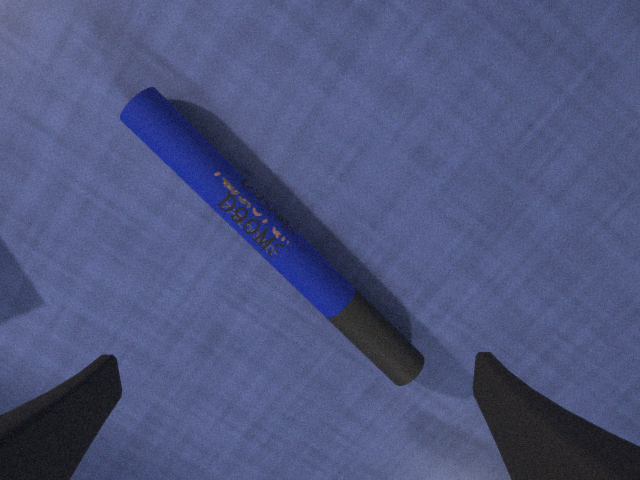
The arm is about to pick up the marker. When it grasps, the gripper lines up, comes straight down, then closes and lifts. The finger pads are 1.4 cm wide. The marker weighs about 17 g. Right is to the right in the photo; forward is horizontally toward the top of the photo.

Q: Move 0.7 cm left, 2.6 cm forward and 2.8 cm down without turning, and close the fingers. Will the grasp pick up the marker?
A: No.

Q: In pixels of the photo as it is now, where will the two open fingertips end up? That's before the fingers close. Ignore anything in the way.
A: (127, 256) and (430, 252)

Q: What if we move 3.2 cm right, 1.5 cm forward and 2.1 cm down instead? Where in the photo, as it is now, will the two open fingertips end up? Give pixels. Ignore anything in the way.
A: (243, 296) and (558, 293)

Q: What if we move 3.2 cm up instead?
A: (46, 463) and (526, 462)

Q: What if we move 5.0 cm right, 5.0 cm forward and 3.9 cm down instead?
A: (298, 181) and (598, 176)

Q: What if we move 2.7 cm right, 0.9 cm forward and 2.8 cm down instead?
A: (233, 305) and (528, 302)

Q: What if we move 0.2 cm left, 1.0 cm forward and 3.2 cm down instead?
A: (152, 297) and (438, 294)
